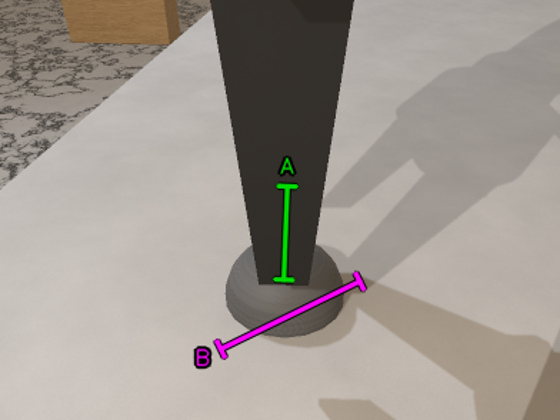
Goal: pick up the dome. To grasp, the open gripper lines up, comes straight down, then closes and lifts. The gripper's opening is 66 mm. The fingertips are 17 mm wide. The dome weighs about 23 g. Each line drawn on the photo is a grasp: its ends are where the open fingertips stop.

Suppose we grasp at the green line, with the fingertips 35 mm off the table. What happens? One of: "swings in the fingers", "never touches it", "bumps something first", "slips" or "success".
never touches it
